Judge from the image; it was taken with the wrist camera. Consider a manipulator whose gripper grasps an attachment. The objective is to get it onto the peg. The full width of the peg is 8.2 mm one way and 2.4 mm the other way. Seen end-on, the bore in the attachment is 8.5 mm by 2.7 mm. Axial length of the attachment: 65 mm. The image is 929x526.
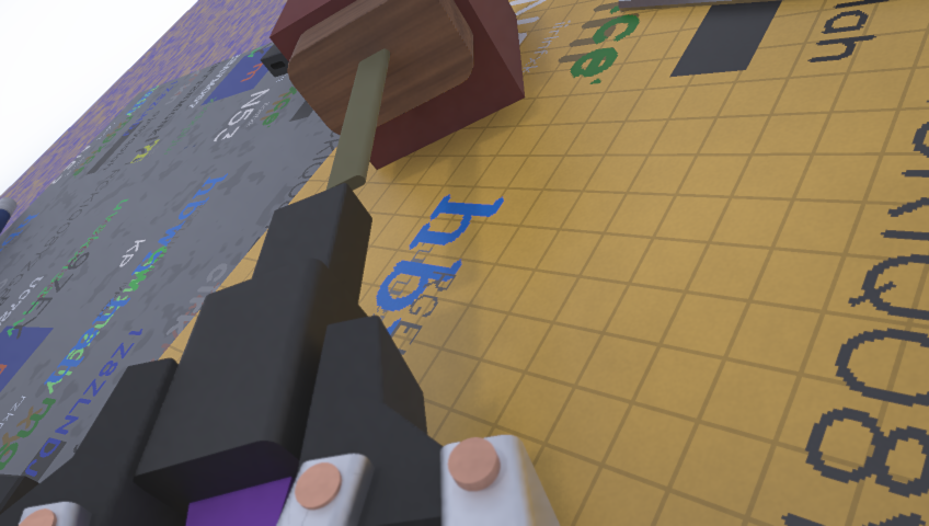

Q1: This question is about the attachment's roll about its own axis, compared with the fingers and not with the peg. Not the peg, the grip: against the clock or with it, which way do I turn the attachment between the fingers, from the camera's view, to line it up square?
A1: with
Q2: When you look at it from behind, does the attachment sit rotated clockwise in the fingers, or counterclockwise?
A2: counterclockwise
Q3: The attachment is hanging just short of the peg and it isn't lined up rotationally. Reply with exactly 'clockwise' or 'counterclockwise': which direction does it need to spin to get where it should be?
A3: counterclockwise
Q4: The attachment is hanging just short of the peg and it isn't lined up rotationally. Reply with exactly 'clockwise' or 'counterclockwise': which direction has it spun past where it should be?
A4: clockwise
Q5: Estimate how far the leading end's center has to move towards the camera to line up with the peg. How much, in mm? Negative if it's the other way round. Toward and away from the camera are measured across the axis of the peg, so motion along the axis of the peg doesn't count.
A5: +3
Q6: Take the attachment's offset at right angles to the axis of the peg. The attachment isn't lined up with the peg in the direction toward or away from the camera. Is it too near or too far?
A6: Too far
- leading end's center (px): (323, 214)
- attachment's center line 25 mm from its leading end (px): (296, 323)
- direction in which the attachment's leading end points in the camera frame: [0.00, -0.68, 0.74]
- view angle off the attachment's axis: 40.9°
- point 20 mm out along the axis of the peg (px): (327, 265)
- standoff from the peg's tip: 5 mm
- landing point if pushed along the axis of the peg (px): (328, 198)
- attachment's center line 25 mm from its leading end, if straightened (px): (296, 323)
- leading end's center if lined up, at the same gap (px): (341, 203)
